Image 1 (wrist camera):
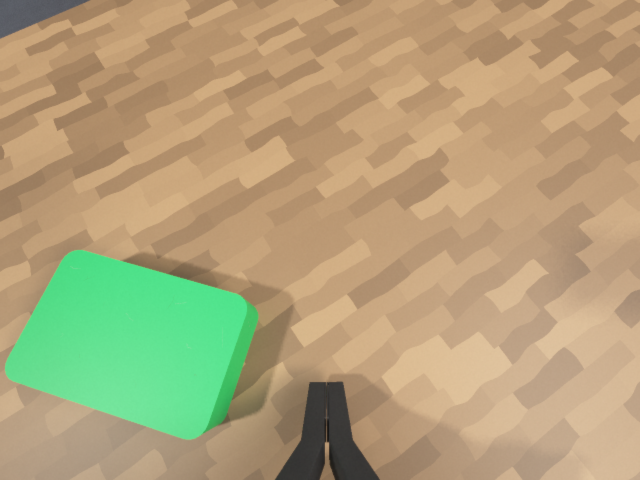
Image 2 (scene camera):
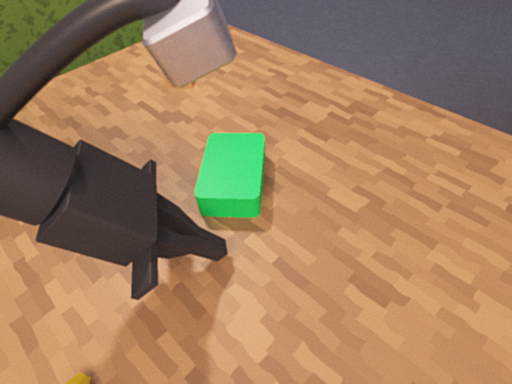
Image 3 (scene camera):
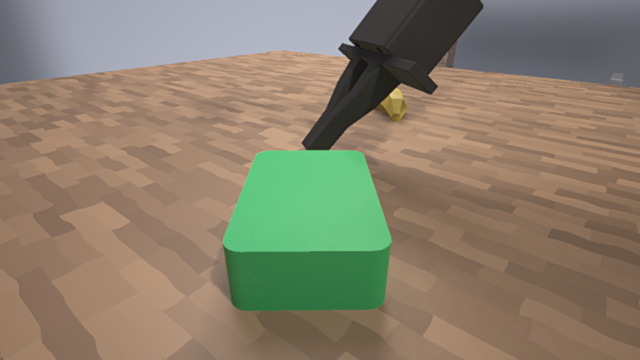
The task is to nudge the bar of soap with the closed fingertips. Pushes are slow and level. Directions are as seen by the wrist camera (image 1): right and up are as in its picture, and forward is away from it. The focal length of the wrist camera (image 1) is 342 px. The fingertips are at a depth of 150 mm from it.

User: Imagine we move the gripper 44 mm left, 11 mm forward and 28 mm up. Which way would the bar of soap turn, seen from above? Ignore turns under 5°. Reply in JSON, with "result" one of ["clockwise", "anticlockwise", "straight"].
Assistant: {"result": "anticlockwise"}
